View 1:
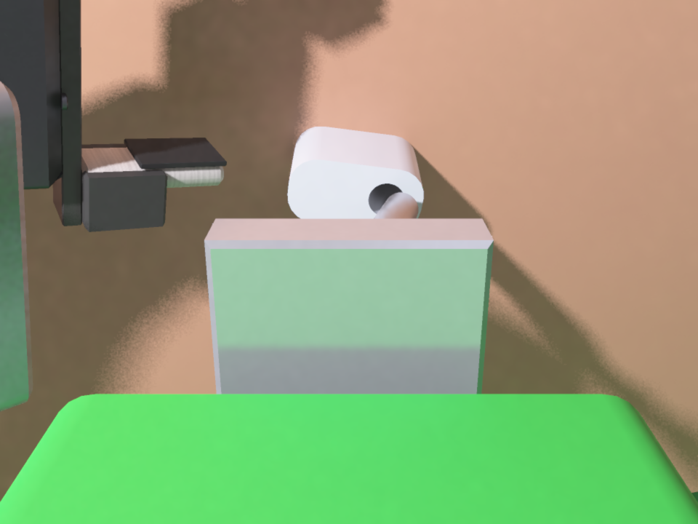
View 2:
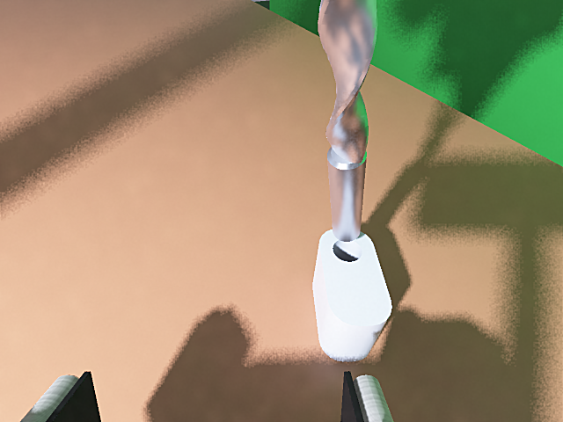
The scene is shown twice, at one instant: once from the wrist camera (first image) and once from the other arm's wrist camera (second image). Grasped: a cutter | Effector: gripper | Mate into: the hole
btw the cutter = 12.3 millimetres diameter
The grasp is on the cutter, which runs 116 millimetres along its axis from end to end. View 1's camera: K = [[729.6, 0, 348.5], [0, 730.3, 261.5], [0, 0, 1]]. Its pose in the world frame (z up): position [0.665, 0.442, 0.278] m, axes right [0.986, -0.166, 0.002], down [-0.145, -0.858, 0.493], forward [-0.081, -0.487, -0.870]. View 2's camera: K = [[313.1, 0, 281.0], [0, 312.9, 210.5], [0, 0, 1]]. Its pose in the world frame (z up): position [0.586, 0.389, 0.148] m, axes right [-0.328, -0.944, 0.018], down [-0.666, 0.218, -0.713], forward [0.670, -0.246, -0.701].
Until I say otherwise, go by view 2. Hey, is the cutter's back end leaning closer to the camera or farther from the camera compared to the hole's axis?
closer
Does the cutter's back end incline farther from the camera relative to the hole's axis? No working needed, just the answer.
no
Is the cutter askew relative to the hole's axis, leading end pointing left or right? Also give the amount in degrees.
right, 6°
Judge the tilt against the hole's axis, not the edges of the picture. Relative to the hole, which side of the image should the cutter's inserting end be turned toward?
Left
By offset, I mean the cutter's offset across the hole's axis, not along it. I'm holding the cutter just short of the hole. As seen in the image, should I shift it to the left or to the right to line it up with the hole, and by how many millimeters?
To the right, 2.5 mm
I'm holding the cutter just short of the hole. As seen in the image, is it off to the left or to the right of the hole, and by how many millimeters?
To the left, 2.5 mm
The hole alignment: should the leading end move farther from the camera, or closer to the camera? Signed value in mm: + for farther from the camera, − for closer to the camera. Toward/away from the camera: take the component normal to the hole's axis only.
-4.4
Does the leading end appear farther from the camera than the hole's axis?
yes
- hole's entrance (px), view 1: (386, 200)
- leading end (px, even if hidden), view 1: (401, 208)
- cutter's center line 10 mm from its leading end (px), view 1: (398, 214)
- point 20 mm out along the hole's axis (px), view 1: (389, 224)
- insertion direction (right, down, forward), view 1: [0.00, -0.49, 0.87]
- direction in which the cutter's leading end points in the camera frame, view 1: [0.19, -0.28, 0.94]
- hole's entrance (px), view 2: (347, 250)
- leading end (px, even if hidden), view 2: (346, 230)
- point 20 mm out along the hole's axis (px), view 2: (355, 219)
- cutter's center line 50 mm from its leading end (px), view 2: (346, 156)
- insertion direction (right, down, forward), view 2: [-0.02, 0.71, 0.70]
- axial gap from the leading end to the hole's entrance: 7.5 mm
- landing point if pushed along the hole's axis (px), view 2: (343, 241)
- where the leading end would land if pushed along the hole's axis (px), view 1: (400, 199)
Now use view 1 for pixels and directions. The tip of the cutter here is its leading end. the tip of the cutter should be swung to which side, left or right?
left
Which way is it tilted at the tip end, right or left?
right
